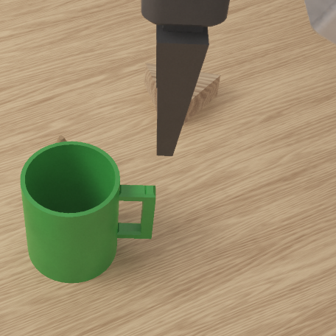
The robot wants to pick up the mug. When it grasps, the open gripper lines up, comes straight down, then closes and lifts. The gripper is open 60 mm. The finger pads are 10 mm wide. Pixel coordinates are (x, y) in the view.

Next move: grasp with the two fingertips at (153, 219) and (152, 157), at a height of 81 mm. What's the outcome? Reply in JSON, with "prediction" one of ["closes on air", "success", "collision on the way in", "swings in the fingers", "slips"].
{"prediction": "closes on air"}
